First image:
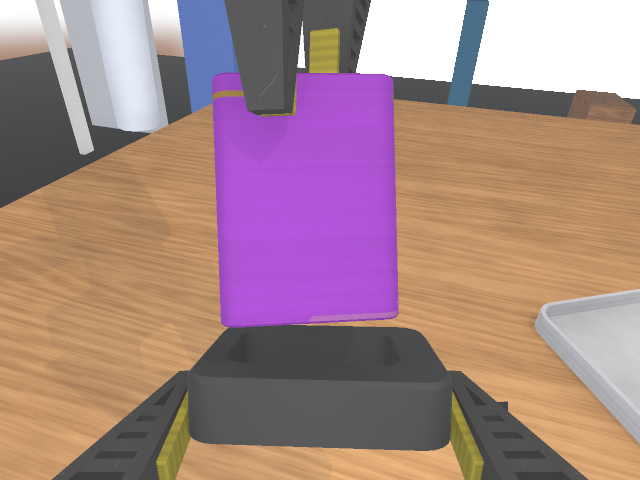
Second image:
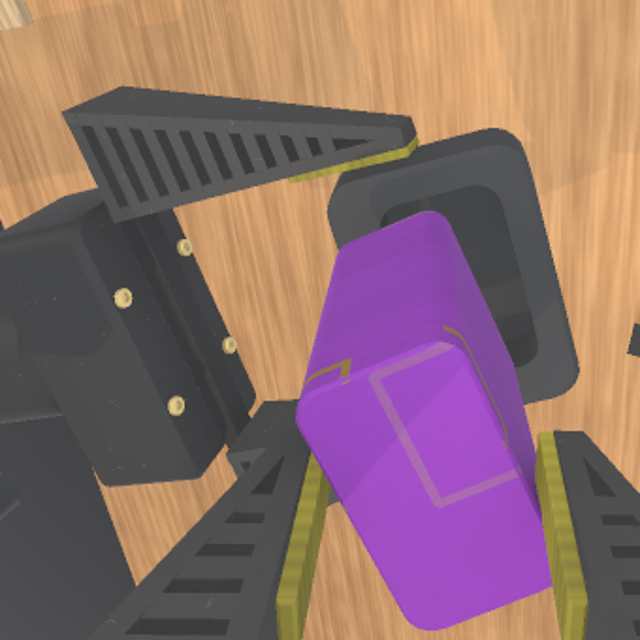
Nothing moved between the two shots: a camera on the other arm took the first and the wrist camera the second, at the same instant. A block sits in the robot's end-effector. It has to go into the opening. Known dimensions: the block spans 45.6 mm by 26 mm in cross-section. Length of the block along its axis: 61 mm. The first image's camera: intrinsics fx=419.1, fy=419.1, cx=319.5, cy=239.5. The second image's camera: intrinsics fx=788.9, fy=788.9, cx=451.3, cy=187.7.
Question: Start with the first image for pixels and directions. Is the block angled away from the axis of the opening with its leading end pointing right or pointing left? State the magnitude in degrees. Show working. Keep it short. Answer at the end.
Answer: Leading end at (309, 313)
50 mm back along its center line: (303, 130)
If it were straight, that would be at (310, 128)
The difference has a component of 7.3 px left
At about 3.72 px/mm, that's 7.3 / 3.72 = 2.0 mm
Its tail end leans asin(2.0 / 50) = 2° that way, so its leading end points right
So: 2 degrees right
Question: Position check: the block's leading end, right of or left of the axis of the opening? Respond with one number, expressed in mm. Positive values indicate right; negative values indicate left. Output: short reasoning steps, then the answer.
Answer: Leading end at (309, 313), opening at (314, 346)
Gap along the axis ≈ 11.9 mm
Pushed straight in, it lands at (308, 355)
Its miss has a component of 5.7 px left
Scale that way ≈ 3.48 px/mm
Offset = 5.7 / 3.48 = 1.6 mm
So: -1.6
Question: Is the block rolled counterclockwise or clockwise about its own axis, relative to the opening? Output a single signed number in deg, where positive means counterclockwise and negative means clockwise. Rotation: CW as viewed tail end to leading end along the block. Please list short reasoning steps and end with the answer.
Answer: Across its leading end, its midline runs from (227, 317) to (387, 309)
Matched to the opening, that would run from (229, 315) to (389, 311)
So it's rolled about 8° counterclockwise
So: +8
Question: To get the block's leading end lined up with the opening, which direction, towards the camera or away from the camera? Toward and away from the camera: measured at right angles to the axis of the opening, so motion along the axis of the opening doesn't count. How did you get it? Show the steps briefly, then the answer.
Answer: The first image: leading end at (309, 313), opening at (314, 346)
The second image: leading end at (427, 316), opening at (461, 288)
Let g be the gap along the axis, d the offset away from the first image's camera, and s the offset to the right in the first image
s ≈ -1.6 mm
In the first image it looks 8.7 mm out along the axis: 0.94 g + 0.33 d = 8.7
In the second image it looks -7.7 mm across the axis (right is positive): 0.96 d + 0.27 s = -7.7
Solving: g = 11.9 mm, d = -7.6 mm
So: Away
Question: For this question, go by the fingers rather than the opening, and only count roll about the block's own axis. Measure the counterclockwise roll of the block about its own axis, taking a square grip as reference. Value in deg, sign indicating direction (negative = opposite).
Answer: +24
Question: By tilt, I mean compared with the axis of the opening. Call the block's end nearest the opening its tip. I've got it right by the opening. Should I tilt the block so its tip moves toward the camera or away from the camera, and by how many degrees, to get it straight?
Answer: Tip away from the camera, 3°
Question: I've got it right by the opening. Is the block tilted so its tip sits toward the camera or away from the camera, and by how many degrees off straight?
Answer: Tip toward the camera, 3°
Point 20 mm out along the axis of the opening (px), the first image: (315, 279)
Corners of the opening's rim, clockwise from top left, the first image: (244, 329), (389, 333), (403, 366), (221, 362)
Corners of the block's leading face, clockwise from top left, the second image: (332, 251), (438, 206), (517, 377), (417, 418)
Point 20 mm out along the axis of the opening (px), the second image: (463, 331)
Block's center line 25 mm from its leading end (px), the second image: (429, 373)
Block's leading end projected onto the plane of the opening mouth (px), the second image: (428, 291)
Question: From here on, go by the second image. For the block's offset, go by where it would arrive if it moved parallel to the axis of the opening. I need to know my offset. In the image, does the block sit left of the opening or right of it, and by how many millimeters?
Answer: Left of it, 7.7 mm
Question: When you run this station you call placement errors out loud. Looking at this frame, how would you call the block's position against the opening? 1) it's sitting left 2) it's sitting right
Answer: 1
